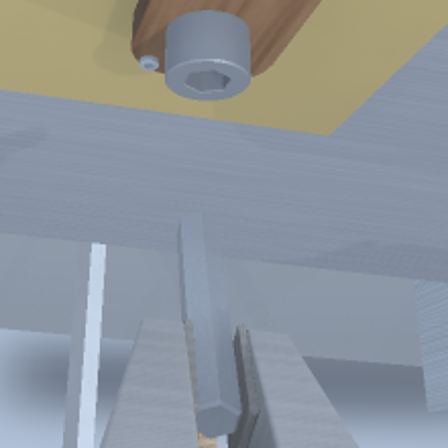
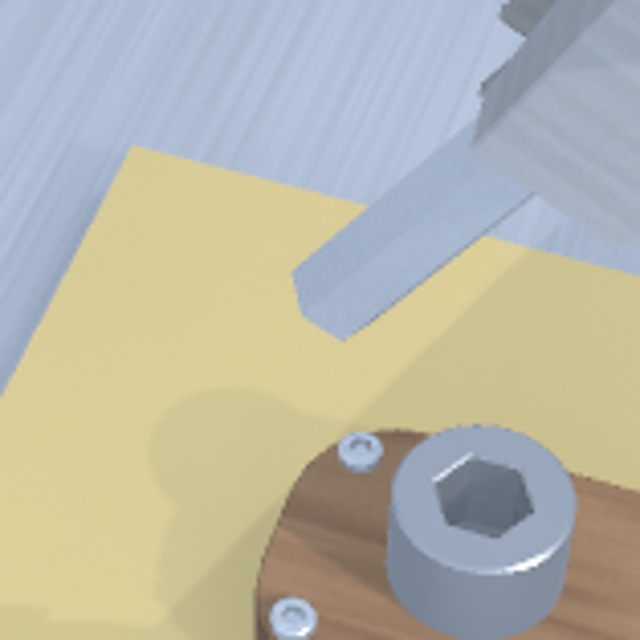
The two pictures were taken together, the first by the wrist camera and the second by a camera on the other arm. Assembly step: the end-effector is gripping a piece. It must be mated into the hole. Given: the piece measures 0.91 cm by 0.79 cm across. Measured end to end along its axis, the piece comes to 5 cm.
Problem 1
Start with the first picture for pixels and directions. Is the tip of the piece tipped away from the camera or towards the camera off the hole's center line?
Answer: away
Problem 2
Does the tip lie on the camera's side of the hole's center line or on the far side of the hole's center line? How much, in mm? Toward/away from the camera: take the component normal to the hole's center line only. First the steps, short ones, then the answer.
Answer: The first picture: tip at (196, 226), hole at (207, 82)
The second picture: tip at (327, 300), hole at (483, 495)
Let g be the gap along the axis, d the offset away from the first picture's camera, and s the offset to the right in the first picture
s ≈ -2.0 mm
In the first picture it looks 30.8 mm out along the axis: 0.88 g + 0.48 d = 30.8
In the second picture it looks -16.3 mm across the axis (right is positive): -0.99 d + 0.11 s = -16.3
Solving: g = 26.1 mm, d = 16.2 mm
Answer: 16.2 mm to the far side
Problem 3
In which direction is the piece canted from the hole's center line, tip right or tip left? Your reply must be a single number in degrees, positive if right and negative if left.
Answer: -4
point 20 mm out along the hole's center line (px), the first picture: (206, 170)
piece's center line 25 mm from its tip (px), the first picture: (204, 309)
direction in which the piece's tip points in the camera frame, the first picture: [0.00, -0.49, 0.87]
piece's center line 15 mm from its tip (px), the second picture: (425, 221)
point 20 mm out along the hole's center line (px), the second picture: (499, 367)
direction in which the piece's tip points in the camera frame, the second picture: [-0.52, 0.48, 0.71]
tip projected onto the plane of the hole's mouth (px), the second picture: (319, 471)
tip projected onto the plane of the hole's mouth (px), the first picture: (197, 116)
